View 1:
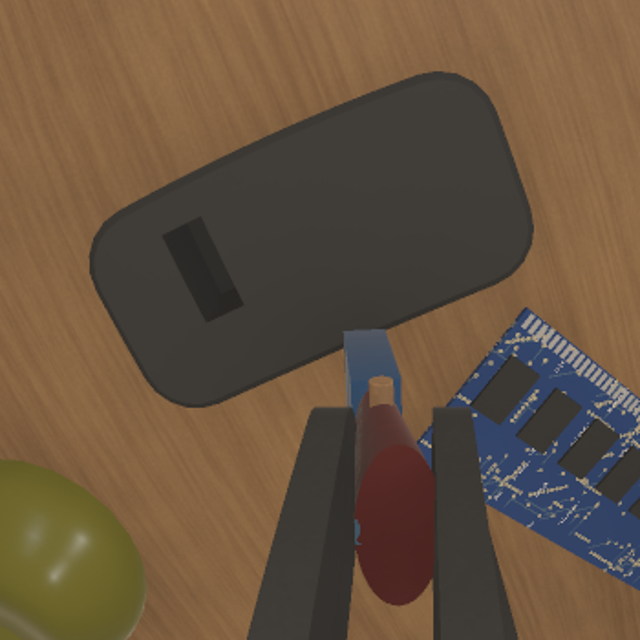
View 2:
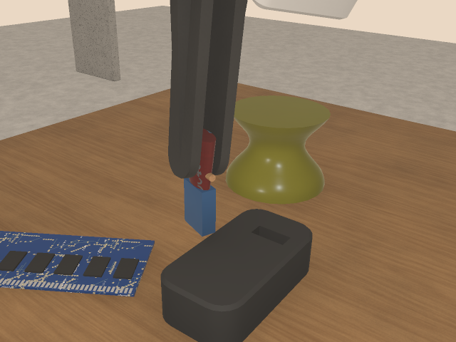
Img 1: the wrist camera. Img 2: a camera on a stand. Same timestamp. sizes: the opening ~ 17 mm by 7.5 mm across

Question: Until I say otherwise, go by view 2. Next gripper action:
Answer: Twist the grasped fitting 21.3° anticlockwise, as seen from its rear end. Move the grasped fitting 33.0 mm to the right and 0.9 mm nearer to the camera. Then slide it straight in.

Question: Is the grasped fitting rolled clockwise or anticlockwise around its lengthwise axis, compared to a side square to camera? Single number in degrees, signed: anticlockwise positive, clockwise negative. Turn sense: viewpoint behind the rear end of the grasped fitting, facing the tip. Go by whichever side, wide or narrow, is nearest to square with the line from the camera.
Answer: 29.6
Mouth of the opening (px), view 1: (203, 270)
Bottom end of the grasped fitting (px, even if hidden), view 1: (365, 373)
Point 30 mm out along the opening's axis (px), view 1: (164, 325)
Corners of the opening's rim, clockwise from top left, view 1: (161, 235), (200, 215), (244, 305), (206, 323)
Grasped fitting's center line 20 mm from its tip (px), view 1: (375, 425)
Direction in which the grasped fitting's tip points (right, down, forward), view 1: [-0.16, -0.42, 0.90]
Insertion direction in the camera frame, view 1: [-0.16, -0.42, 0.90]
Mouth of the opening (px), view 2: (270, 235)
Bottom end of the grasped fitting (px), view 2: (199, 226)
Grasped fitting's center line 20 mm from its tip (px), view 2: (199, 188)
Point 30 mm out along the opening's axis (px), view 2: (274, 177)
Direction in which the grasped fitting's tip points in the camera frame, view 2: [-0.02, 0.90, 0.44]
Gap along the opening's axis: 2.7 mm
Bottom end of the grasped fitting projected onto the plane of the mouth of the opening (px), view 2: (199, 231)
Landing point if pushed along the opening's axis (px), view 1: (363, 368)
